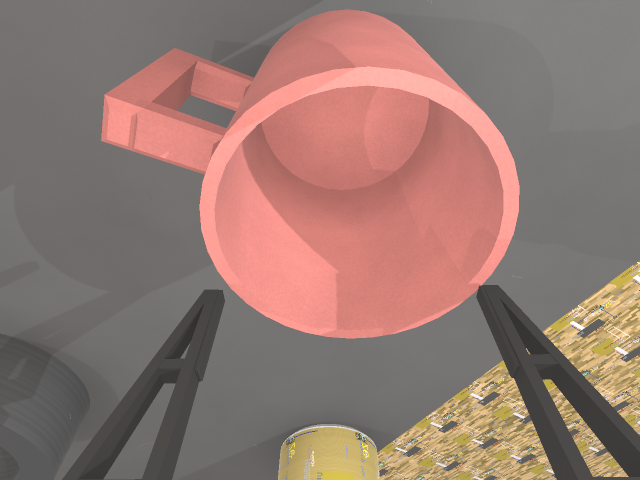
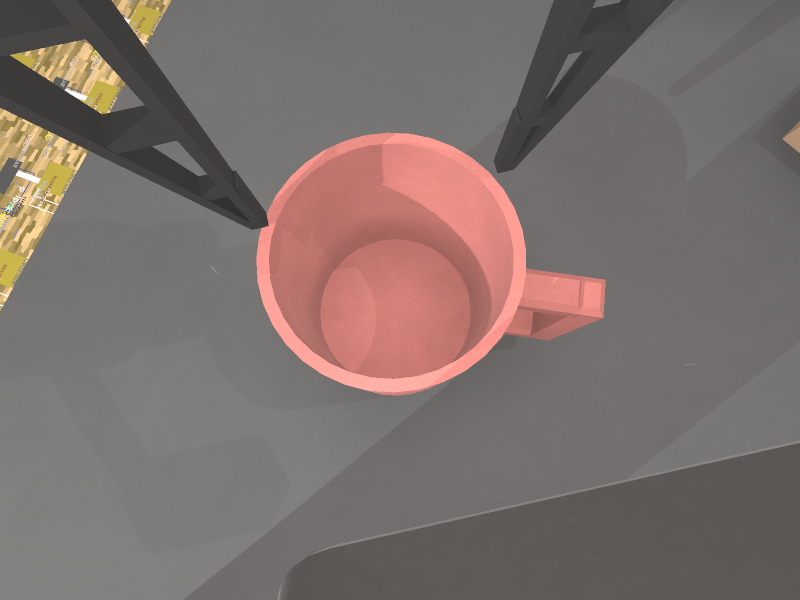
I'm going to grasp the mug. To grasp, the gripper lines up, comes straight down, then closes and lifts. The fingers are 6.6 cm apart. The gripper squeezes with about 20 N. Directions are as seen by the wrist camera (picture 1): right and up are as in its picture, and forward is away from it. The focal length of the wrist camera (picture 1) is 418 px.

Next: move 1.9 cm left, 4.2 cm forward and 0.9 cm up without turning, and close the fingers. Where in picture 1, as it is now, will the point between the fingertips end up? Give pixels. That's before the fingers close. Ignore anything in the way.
[288, 254]

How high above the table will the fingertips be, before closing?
5.3 cm

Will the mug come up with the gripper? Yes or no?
No
